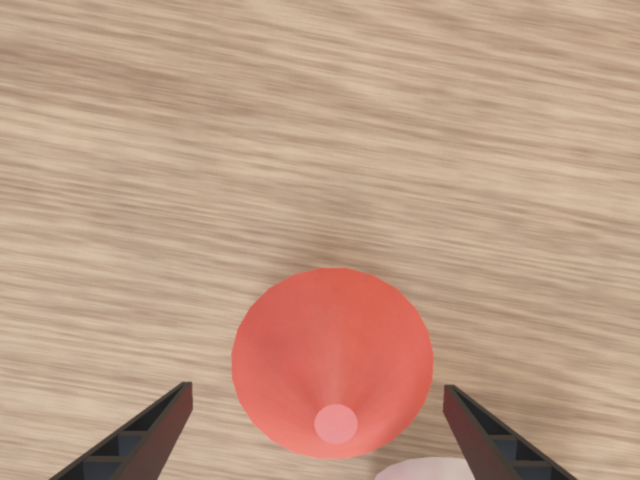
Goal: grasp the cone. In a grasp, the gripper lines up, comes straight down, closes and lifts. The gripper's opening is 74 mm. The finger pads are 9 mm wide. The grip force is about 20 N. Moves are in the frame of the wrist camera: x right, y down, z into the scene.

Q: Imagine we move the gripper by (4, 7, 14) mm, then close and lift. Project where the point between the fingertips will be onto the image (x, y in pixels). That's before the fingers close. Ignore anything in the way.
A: (329, 400)

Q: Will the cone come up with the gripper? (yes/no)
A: no
